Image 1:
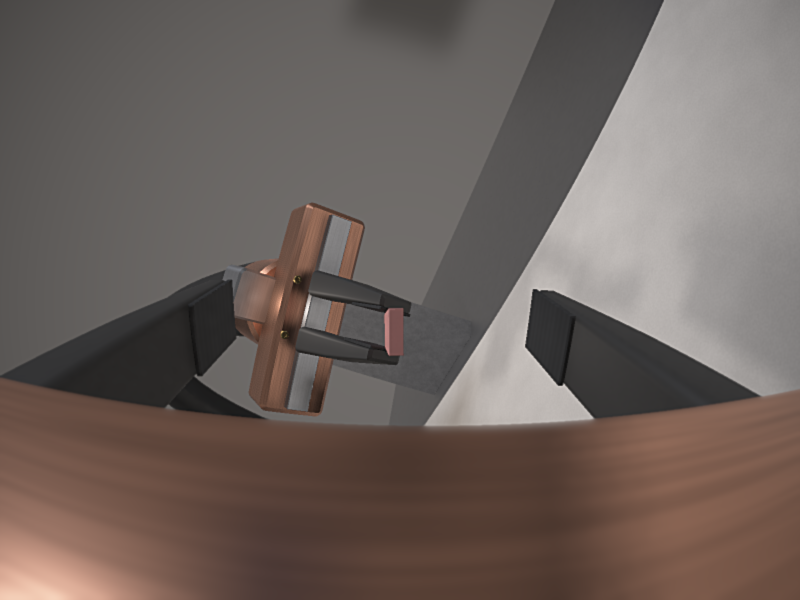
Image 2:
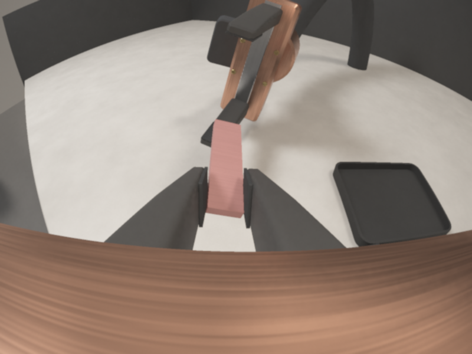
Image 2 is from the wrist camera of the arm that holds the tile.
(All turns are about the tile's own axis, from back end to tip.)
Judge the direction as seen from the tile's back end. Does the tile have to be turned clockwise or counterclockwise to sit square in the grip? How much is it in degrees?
13.5° counterclockwise

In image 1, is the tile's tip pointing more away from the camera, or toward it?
Toward

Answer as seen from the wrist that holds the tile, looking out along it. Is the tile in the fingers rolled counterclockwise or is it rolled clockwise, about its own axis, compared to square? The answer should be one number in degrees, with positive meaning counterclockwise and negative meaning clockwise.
-13.5
